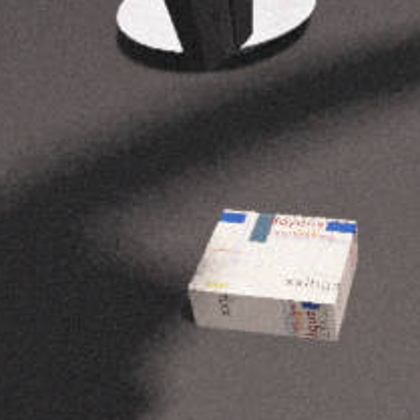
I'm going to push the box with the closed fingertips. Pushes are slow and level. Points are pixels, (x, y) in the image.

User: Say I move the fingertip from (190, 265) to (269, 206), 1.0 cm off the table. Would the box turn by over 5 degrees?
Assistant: Yes.
